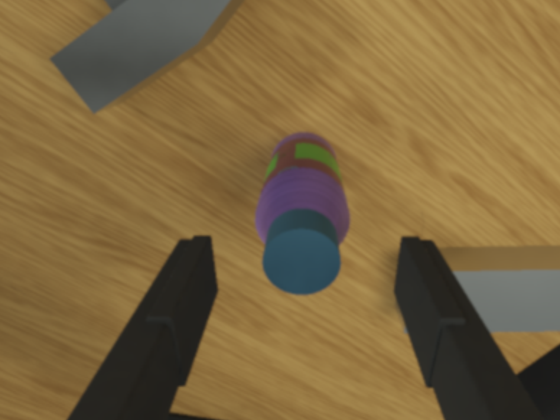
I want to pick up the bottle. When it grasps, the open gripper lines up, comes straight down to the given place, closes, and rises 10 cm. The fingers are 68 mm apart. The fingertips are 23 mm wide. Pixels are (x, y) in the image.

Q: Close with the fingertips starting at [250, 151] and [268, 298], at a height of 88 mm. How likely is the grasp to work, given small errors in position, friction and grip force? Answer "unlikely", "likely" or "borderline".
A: borderline
